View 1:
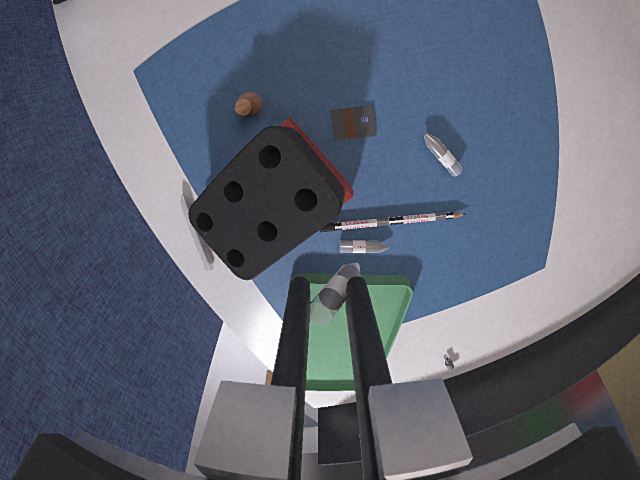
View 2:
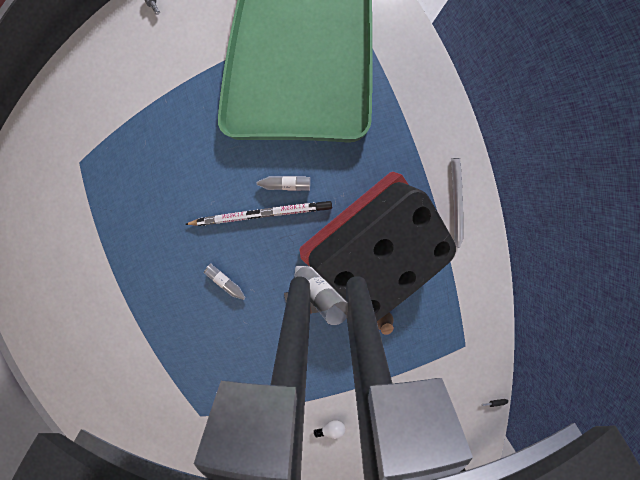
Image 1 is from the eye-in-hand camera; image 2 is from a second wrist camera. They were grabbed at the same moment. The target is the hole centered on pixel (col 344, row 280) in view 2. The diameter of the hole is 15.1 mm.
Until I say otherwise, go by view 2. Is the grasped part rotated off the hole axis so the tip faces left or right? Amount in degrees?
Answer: 17° left

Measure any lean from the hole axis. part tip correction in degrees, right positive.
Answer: 17

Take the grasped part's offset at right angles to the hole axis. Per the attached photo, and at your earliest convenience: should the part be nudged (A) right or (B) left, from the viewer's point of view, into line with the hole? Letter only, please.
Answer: A

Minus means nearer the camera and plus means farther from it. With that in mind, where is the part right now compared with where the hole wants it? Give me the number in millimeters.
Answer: -35.6 mm
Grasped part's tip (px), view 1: (356, 265)
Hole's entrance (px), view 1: (305, 200)
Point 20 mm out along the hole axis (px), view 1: (298, 208)
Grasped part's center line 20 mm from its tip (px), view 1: (343, 283)
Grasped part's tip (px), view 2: (297, 268)
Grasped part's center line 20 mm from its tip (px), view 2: (312, 284)
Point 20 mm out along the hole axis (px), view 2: (351, 295)
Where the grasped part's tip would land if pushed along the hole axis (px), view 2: (294, 247)
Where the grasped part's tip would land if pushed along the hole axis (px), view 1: (358, 244)
